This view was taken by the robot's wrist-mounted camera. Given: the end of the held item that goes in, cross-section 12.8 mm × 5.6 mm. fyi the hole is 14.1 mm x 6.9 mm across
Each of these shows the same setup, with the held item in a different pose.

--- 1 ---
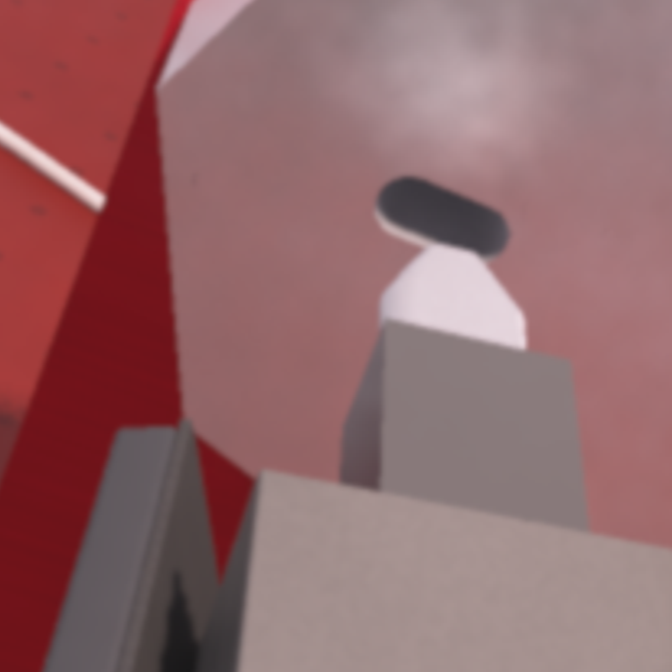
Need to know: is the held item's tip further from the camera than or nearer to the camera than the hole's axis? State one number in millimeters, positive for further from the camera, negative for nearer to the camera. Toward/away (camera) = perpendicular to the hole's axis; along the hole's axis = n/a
-2.6
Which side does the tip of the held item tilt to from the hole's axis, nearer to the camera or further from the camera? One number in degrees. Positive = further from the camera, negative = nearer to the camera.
-9.5
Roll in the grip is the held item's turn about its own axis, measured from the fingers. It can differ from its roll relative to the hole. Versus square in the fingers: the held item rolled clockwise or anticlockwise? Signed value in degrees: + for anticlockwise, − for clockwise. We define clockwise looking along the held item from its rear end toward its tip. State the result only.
-19.0
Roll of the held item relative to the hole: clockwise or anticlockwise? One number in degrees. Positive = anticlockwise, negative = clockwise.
7.4

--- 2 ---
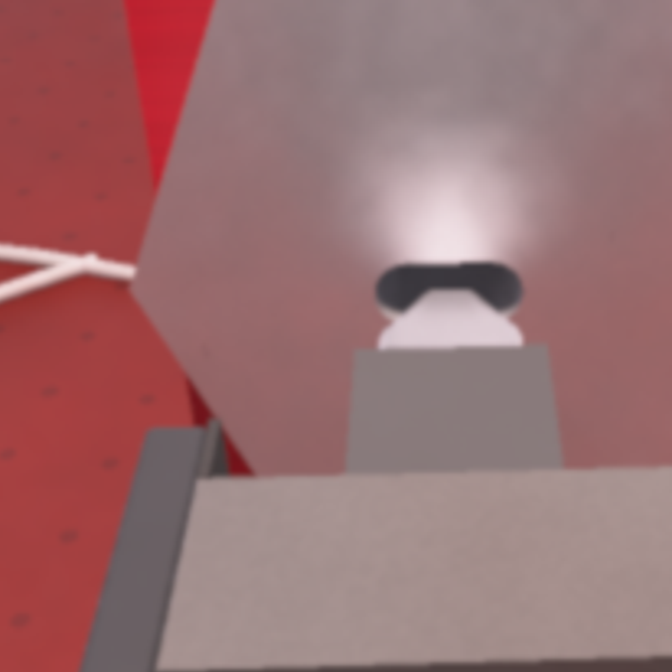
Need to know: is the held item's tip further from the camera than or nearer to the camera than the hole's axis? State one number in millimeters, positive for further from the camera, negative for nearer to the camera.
0.0
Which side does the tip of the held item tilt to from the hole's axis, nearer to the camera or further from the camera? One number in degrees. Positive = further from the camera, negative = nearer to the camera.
0.1
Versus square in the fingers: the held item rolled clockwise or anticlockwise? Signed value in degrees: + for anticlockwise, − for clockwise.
0.0
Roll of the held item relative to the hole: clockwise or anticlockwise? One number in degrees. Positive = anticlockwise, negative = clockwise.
0.0

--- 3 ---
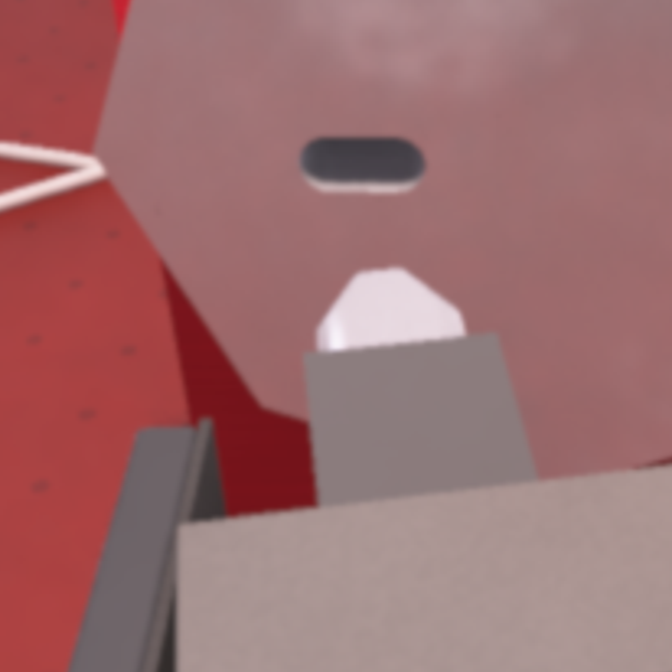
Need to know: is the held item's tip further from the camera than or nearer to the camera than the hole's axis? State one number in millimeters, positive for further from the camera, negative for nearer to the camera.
-4.8
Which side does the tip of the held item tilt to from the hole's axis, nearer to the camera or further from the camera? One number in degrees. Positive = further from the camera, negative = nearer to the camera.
-0.1
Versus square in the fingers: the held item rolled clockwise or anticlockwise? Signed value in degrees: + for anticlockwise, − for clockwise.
0.0
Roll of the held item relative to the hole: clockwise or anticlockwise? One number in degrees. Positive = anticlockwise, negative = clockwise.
0.0

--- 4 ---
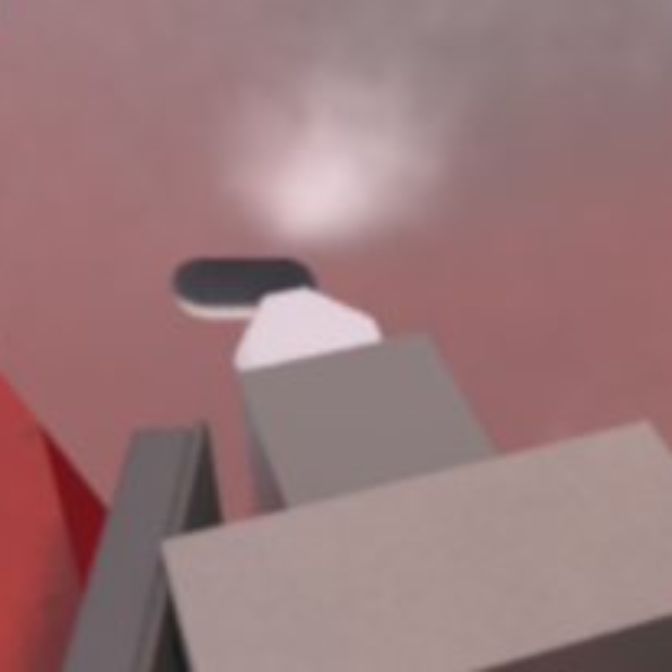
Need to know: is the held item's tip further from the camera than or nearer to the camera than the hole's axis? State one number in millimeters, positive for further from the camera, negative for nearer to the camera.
-3.3
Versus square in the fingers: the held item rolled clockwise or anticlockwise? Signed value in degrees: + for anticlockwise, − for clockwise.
-0.1
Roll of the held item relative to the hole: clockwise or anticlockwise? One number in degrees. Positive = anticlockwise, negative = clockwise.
0.6

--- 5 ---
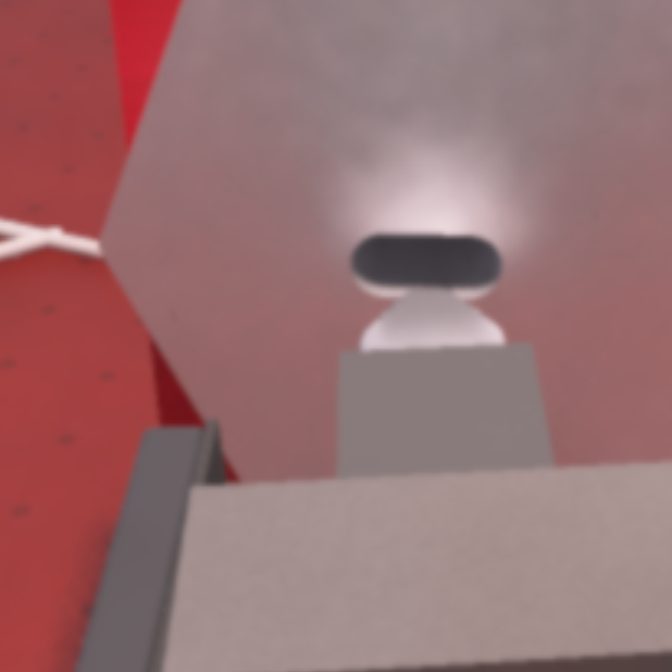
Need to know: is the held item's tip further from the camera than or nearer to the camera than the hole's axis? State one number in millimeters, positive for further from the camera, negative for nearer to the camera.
3.6
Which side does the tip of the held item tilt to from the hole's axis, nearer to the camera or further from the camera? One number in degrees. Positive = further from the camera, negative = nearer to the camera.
0.1
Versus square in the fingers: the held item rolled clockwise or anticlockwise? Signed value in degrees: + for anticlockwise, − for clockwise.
0.0
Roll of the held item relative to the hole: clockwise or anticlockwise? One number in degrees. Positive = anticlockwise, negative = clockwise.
3.0

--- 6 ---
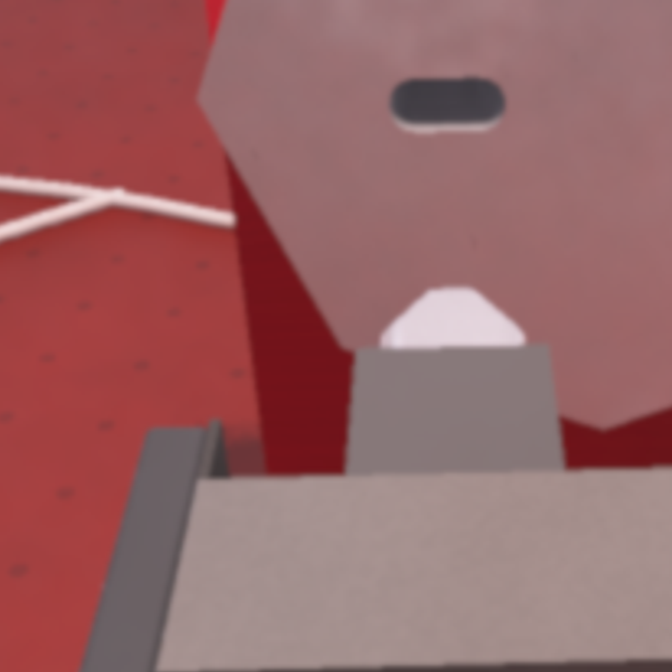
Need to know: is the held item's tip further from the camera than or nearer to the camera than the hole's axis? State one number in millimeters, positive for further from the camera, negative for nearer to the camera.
0.0
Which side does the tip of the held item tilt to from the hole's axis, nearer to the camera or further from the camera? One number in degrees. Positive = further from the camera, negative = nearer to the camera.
0.0
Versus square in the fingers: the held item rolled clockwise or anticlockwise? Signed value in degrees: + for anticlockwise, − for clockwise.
0.0
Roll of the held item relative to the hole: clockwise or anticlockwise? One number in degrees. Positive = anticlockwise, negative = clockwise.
0.0

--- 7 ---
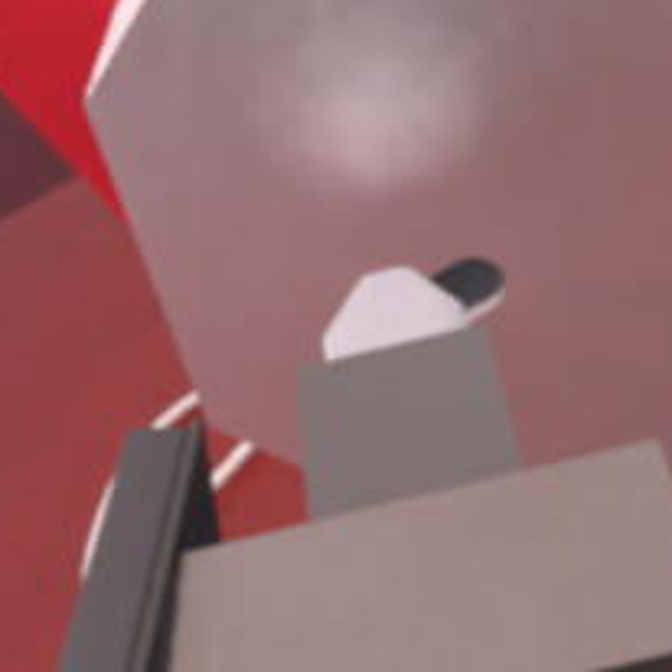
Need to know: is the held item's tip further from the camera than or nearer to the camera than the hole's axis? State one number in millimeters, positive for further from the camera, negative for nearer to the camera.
-10.5
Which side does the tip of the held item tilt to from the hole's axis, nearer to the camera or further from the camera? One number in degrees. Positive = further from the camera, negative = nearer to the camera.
-3.0
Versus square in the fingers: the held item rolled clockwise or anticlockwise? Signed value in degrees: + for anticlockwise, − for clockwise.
10.3
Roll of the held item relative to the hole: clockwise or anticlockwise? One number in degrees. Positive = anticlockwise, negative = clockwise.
-21.3

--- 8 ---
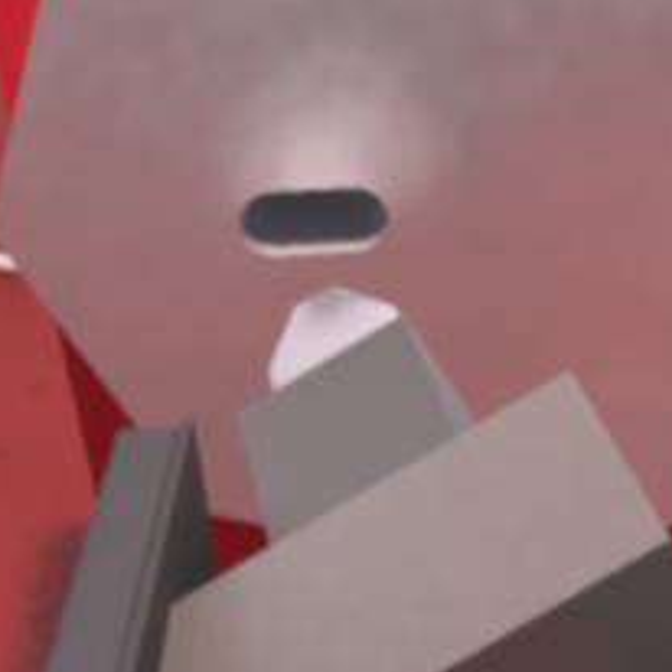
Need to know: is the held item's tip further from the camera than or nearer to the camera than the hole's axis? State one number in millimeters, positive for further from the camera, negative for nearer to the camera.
4.8
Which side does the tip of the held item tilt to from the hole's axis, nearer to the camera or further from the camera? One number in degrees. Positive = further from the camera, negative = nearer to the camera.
0.1
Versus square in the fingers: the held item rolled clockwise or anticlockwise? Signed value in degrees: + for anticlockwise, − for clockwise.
26.1
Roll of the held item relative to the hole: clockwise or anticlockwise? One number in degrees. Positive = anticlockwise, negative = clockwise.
26.2
